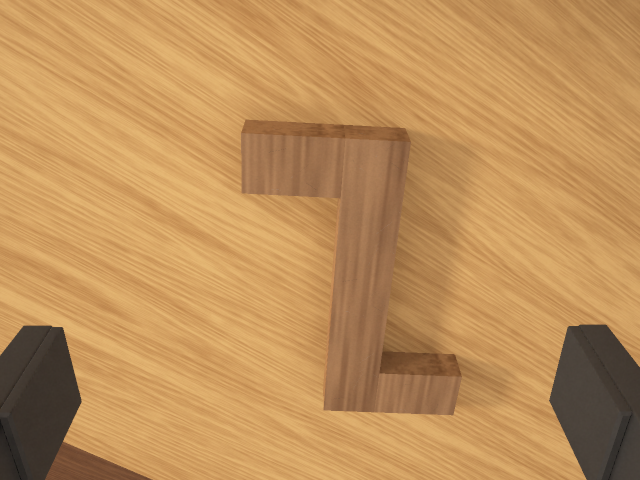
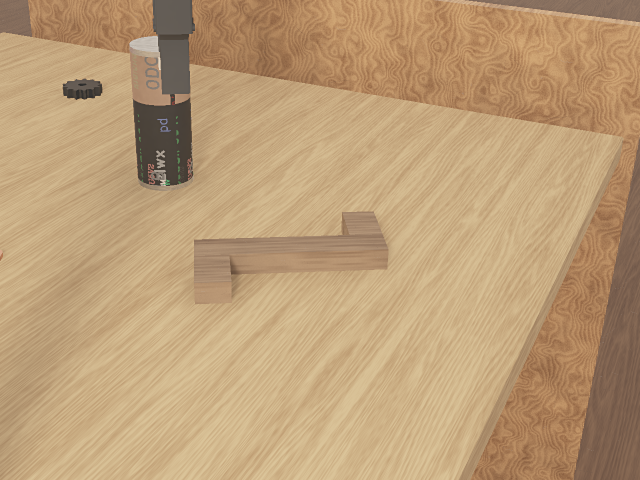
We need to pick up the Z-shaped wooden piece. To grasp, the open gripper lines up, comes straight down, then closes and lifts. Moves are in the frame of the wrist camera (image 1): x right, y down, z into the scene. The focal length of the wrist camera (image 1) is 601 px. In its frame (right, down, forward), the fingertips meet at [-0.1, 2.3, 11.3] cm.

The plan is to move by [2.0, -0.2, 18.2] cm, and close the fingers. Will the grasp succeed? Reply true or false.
true
